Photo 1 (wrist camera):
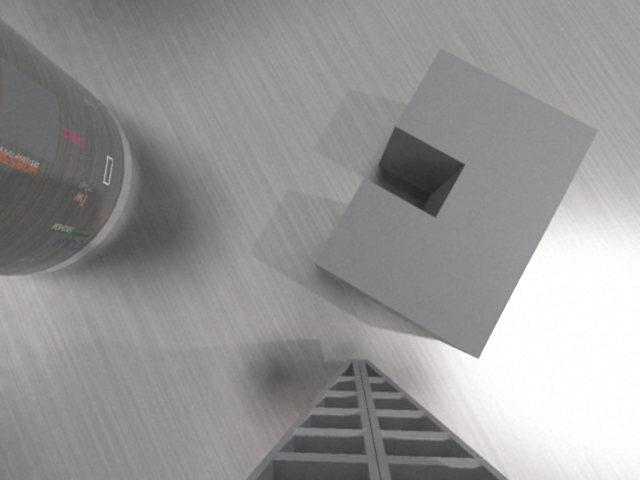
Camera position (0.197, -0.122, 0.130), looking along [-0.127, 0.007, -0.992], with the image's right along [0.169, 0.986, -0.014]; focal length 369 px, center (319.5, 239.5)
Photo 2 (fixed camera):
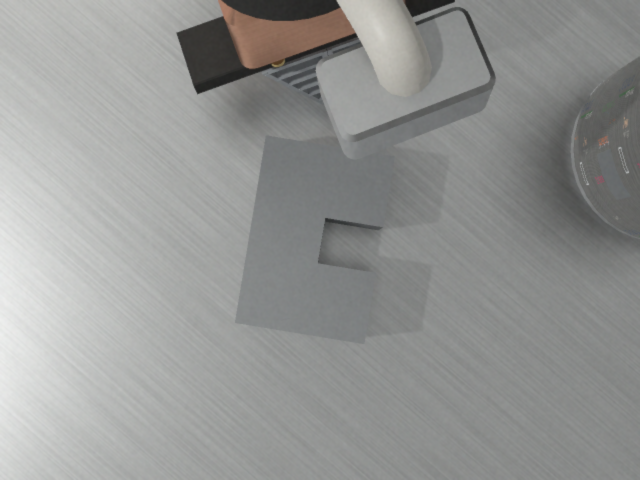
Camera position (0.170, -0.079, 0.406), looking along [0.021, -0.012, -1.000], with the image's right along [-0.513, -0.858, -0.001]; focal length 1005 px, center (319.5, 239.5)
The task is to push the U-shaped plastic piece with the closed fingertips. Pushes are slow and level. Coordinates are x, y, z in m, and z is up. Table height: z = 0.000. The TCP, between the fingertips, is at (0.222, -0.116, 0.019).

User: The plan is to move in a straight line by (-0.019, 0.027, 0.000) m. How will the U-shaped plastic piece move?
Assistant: It slides, and turns counterclockwise by about 10° (seen from above).
